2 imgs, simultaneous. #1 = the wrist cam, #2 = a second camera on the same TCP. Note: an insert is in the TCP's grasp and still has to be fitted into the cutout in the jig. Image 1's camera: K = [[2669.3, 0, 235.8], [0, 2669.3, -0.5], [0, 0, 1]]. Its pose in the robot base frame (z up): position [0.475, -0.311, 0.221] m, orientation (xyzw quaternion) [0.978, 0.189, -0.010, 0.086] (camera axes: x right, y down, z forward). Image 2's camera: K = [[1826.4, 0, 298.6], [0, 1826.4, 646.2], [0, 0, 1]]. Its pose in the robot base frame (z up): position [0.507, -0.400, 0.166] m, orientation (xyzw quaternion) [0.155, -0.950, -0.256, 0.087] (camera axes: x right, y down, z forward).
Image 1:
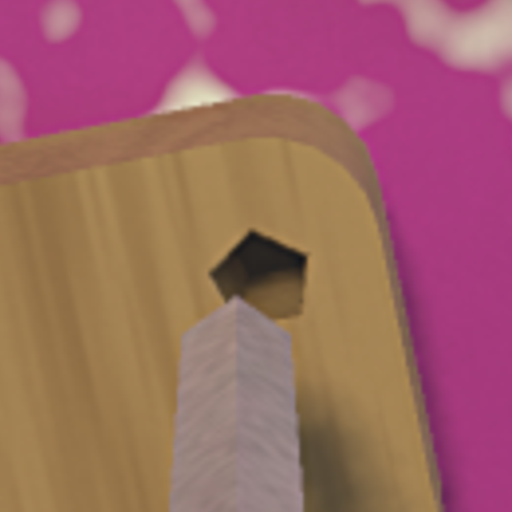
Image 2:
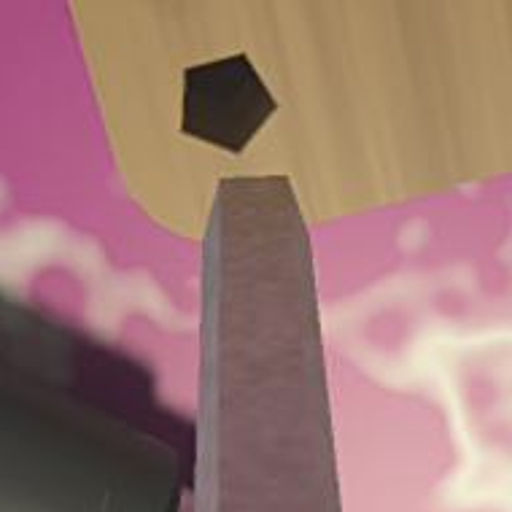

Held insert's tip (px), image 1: [236, 351]
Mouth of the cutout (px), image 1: [261, 281]
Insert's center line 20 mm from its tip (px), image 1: [236, 440]
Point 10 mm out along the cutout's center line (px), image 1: [255, 317]
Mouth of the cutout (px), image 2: [225, 102]
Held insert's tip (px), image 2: [255, 221]
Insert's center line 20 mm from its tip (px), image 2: [260, 332]
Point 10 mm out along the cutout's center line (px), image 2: [232, 137]
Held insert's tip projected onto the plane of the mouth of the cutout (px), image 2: [235, 125]
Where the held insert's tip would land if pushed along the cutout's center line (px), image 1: [252, 258]
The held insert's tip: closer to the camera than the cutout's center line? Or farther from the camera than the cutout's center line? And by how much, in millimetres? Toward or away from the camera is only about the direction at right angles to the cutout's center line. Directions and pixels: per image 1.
1.7 mm closer
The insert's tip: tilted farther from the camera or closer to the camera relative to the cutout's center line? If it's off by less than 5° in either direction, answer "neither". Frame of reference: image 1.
neither
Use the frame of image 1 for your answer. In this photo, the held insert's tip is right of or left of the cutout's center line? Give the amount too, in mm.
1.0 mm left
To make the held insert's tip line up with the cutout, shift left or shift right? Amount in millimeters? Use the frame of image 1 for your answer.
1.0 mm right
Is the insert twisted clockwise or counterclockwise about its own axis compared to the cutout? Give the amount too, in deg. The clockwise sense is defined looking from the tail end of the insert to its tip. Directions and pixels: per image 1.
12° clockwise
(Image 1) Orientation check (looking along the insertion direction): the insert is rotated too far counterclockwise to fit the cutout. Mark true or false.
False
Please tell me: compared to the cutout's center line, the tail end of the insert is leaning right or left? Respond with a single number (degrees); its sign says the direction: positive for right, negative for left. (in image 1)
+3
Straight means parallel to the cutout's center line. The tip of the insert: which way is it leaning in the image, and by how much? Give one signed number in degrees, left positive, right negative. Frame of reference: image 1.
3°
